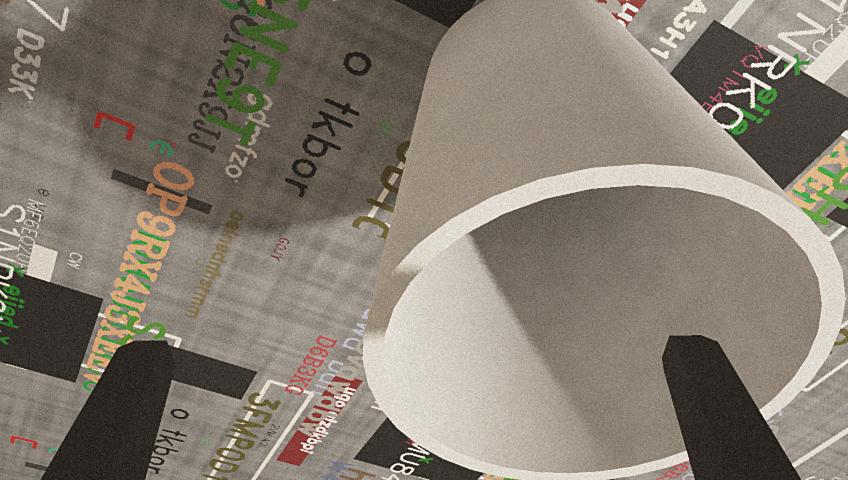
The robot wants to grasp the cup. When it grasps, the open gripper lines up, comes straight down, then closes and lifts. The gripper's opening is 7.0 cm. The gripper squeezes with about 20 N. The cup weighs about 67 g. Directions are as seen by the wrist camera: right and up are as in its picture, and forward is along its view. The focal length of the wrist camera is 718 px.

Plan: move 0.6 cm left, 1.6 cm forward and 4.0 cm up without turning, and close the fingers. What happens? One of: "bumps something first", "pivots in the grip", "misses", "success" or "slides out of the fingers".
bumps something first
